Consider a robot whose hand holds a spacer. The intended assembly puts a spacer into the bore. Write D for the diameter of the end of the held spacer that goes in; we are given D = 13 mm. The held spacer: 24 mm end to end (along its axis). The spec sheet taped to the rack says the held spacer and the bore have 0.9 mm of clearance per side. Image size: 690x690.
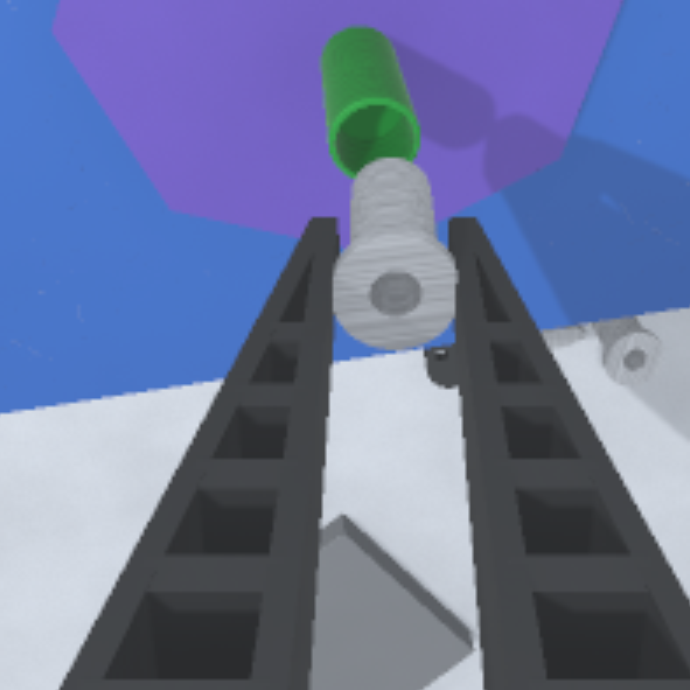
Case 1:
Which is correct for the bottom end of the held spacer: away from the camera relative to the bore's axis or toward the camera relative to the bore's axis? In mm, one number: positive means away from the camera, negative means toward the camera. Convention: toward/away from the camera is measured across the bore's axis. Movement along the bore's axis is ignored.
-0.6
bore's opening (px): [375, 141]
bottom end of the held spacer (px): [391, 193]
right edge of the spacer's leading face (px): [430, 186]
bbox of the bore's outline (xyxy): [335, 104, 414, 177]
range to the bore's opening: 15.6 cm
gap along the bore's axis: 18.4 mm
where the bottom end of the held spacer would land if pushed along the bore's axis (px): [378, 137]
